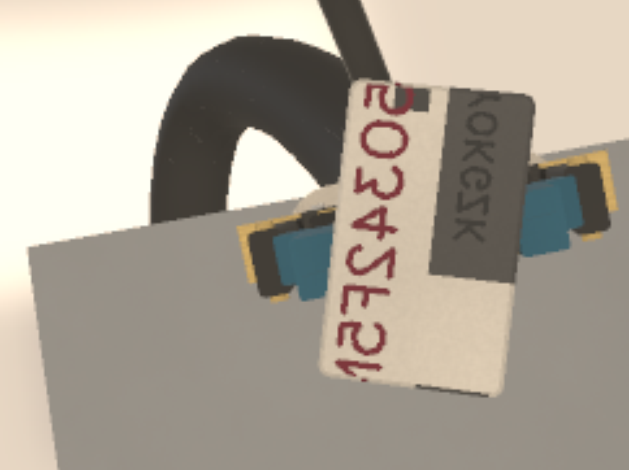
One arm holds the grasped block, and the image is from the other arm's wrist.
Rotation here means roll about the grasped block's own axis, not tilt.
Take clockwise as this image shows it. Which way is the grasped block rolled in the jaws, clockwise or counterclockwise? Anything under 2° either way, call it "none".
Clockwise
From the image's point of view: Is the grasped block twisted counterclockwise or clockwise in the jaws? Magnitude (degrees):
Clockwise, 17.9°
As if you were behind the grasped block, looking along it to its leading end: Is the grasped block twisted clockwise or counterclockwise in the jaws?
Counterclockwise
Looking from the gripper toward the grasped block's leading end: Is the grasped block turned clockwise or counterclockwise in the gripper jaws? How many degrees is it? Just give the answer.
Counterclockwise, 17.9°
